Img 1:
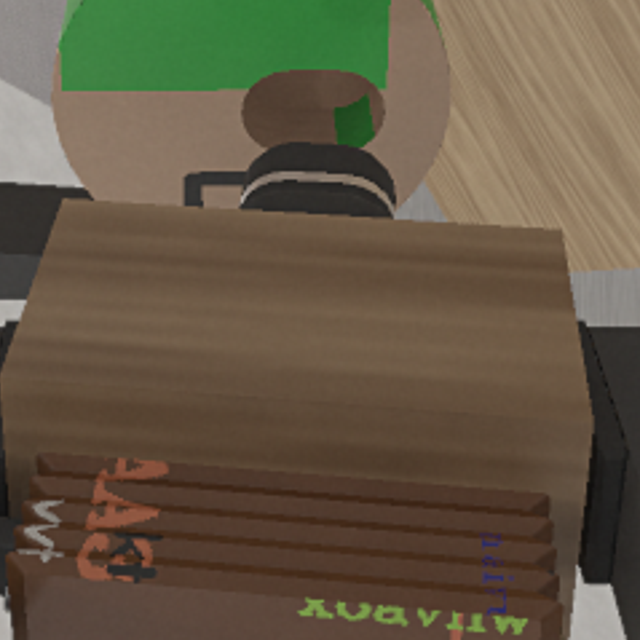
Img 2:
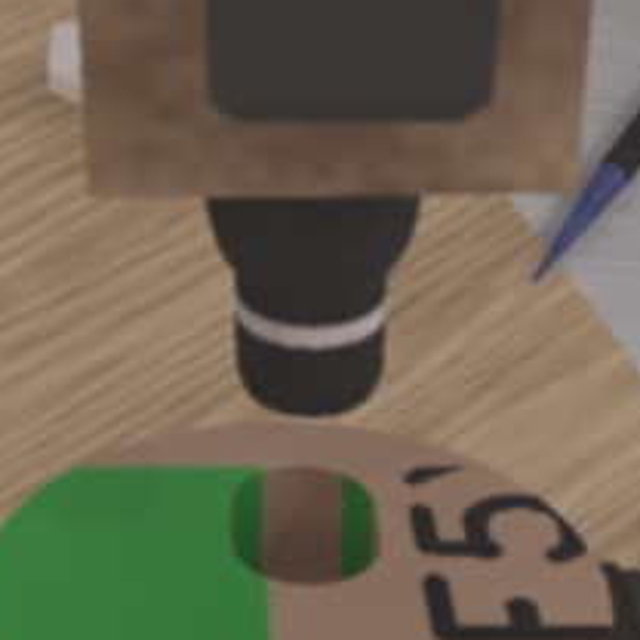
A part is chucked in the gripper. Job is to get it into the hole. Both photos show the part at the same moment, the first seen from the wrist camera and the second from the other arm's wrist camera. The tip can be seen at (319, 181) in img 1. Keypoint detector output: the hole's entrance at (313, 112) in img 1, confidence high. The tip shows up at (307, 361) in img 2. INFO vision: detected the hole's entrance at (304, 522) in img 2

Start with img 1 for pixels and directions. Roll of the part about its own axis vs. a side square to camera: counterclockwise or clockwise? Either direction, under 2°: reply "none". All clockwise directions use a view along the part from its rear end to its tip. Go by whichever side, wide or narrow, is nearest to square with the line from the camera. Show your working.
Across its tip, its midline runs from (253, 177) to (386, 185)
Square to the camera, that would run from (253, 174) to (386, 189)
So it's rolled about 3° counterclockwise
So: counterclockwise
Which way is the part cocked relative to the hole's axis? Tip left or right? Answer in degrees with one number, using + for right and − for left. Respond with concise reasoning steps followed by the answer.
Tip at (319, 181)
50 mm back along its center line: (286, 548)
If it were straight, that would be at (355, 557)
The difference has a component of 67.7 px left
At about 12.93 px/mm, that's 67.7 / 12.93 = 5.2 mm
Its rear end leans asin(5.2 / 50) = 6° that way, so its tip points right
So: 6
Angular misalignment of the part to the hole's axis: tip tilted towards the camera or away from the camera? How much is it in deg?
away, 1°
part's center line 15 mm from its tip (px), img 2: (310, 183)
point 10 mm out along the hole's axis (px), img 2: (306, 407)
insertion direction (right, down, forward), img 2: [0.00, 0.94, 0.33]
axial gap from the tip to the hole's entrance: 13.9 mm
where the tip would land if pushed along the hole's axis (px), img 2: (304, 522)
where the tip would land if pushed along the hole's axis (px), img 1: (313, 112)
